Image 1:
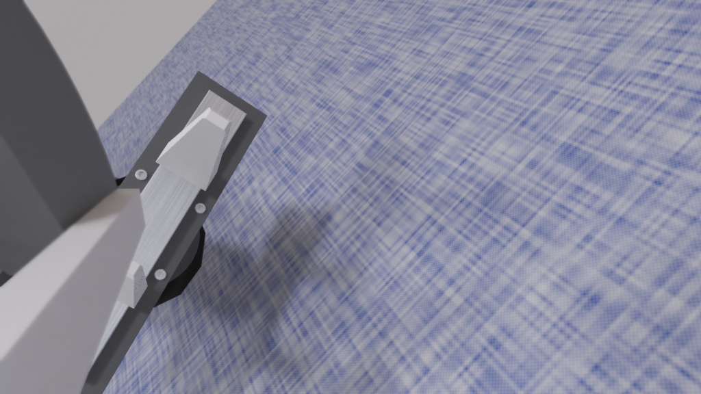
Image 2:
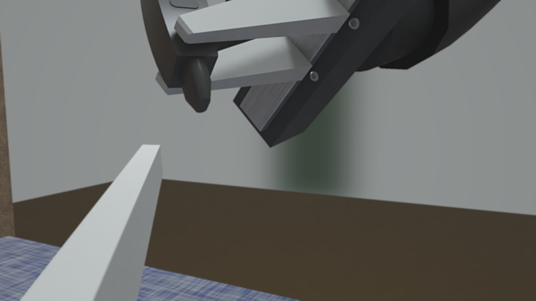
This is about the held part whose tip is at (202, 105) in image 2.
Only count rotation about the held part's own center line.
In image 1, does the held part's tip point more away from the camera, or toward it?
Away
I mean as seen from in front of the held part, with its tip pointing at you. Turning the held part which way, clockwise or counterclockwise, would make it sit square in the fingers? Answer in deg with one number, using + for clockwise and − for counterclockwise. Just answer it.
6
